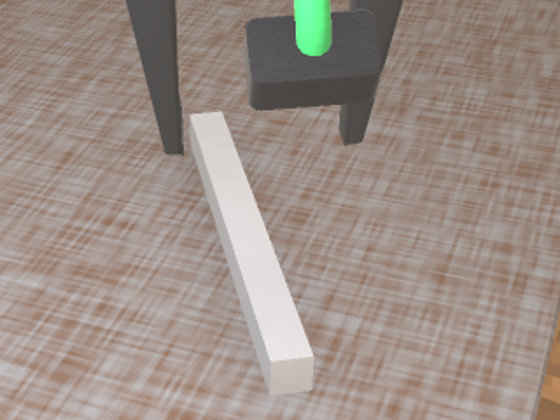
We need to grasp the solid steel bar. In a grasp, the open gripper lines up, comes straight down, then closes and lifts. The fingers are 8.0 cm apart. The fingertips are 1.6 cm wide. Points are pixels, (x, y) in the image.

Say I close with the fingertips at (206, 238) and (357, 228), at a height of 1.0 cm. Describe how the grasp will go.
It's held firmly, and lifts cleanly.
